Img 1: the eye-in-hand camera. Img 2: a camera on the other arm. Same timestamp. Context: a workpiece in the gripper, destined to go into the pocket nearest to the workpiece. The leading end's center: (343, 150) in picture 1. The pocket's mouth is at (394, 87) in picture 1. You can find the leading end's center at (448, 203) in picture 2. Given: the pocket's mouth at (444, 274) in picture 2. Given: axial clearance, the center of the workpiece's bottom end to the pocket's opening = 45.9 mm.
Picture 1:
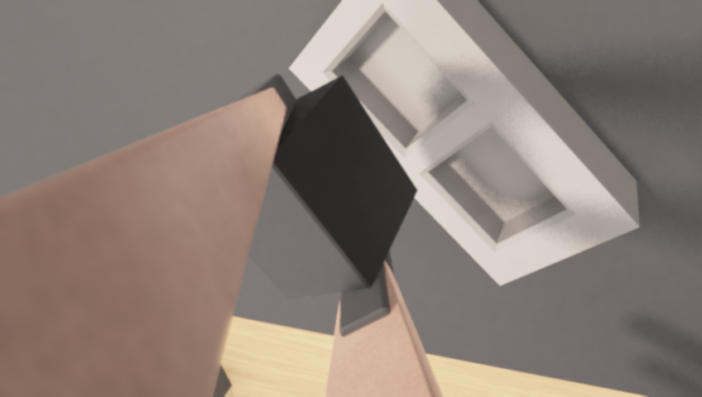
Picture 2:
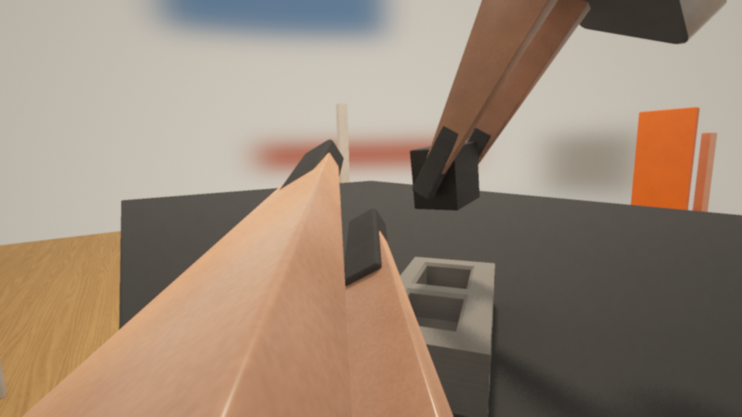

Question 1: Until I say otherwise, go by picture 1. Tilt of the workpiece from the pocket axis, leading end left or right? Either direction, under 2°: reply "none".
none

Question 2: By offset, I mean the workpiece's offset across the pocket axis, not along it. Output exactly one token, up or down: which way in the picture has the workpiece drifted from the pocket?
up

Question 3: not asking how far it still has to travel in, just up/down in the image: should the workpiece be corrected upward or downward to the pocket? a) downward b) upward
a

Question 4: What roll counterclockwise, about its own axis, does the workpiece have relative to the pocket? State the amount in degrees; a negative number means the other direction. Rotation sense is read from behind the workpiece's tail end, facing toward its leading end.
-16

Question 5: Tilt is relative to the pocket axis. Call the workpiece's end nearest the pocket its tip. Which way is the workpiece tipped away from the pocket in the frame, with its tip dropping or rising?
rising

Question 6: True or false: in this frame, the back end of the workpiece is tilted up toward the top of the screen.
False
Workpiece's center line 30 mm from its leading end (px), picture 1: (289, 225)
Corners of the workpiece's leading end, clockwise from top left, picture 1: (272, 113), (342, 76), (415, 187), (343, 208)
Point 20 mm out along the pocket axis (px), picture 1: (372, 111)
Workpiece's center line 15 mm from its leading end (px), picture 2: (446, 178)
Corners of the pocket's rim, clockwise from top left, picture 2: (426, 263), (471, 266), (466, 287), (414, 282)
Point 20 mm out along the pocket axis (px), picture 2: (444, 243)
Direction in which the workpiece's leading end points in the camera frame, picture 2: [0.11, 0.97, 0.20]
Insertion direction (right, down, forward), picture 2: [0.02, 0.99, 0.15]
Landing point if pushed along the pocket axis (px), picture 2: (447, 274)
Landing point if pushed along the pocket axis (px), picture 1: (400, 86)

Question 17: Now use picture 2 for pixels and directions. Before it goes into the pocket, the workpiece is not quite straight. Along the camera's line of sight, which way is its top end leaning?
Toward the camera

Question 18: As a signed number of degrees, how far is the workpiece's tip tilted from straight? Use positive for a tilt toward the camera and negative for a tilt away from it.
-4°
